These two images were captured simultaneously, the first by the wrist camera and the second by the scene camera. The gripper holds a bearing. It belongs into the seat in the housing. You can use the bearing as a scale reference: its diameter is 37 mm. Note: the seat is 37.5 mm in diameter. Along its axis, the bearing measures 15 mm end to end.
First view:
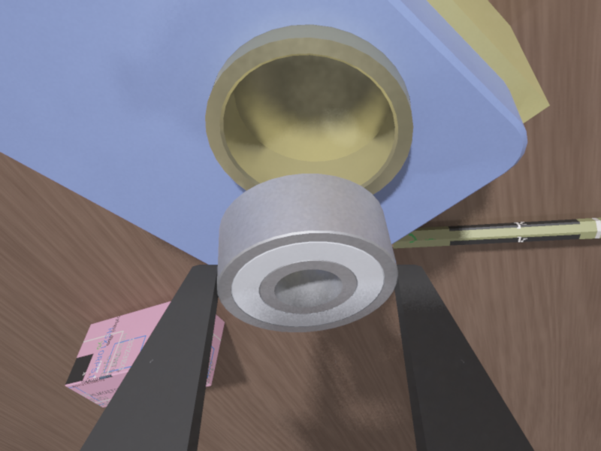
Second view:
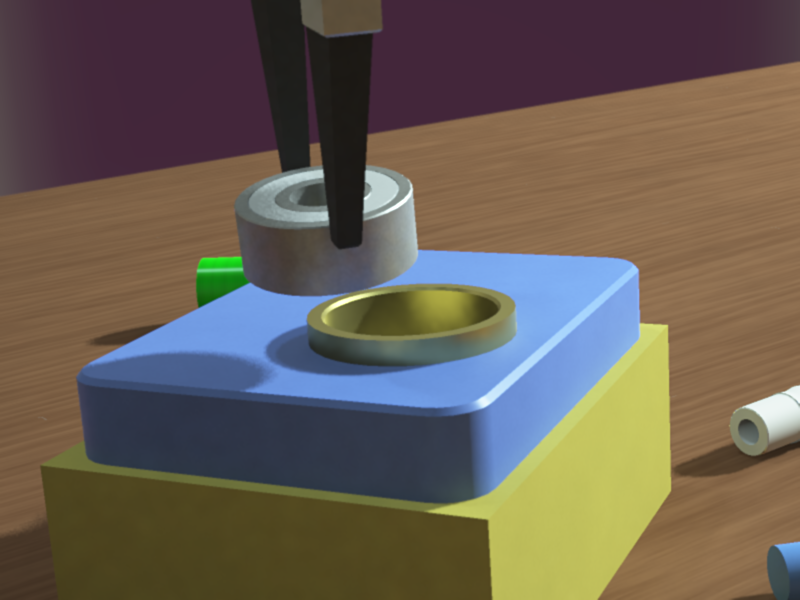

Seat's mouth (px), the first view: (308, 136)
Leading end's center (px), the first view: (302, 233)
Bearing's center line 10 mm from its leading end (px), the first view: (306, 270)
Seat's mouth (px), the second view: (411, 310)
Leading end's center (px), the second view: (330, 259)
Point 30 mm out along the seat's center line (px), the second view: (402, 172)
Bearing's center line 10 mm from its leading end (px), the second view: (325, 215)
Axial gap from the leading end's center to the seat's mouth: 13.2 mm
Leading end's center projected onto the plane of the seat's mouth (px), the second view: (335, 320)
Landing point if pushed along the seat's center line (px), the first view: (306, 193)

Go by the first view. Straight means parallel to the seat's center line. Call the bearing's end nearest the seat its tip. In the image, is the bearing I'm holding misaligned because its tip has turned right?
No

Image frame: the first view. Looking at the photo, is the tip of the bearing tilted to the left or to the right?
To the left.

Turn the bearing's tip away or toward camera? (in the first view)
away

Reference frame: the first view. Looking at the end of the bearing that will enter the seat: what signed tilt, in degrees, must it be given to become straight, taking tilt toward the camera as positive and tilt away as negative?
-3°

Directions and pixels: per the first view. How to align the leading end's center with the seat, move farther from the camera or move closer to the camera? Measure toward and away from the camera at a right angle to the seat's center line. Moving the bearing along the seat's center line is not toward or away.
Closer

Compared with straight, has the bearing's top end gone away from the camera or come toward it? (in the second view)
Toward

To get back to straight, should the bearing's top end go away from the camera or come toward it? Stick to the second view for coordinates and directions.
Away

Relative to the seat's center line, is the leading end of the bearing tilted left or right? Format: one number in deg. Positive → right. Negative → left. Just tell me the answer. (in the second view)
2
